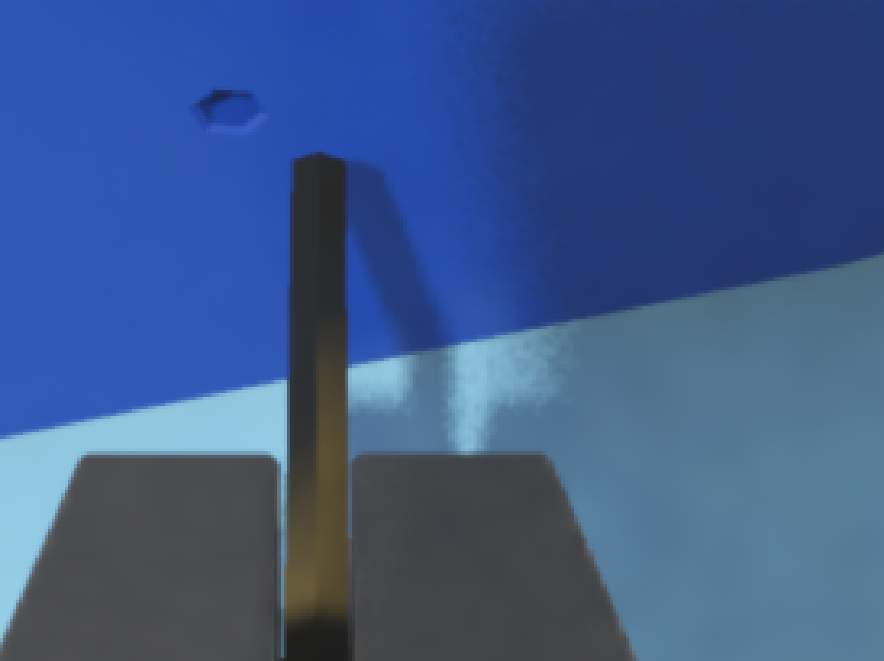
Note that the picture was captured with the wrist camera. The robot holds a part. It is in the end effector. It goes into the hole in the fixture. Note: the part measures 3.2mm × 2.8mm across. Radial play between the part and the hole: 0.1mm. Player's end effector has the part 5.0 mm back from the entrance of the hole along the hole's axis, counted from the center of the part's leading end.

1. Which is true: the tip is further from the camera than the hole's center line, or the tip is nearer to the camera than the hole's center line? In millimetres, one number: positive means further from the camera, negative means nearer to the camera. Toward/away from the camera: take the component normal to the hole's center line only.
-2.1
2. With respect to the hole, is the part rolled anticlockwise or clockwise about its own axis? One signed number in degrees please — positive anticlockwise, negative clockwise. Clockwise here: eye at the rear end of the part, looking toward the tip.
-21
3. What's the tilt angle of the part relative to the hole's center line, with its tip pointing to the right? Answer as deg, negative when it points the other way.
0
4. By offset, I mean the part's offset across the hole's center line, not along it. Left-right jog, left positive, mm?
4.7 mm
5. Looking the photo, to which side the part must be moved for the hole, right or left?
Left
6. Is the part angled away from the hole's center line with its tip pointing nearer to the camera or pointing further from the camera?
Nearer
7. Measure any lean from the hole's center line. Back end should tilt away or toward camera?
toward
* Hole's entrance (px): [229, 113]
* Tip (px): [319, 166]
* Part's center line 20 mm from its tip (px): [317, 541]
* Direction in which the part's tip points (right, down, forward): [0.01, -0.77, 0.64]
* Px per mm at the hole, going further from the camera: 11.8
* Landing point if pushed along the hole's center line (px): [319, 89]
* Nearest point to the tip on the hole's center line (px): [226, 189]
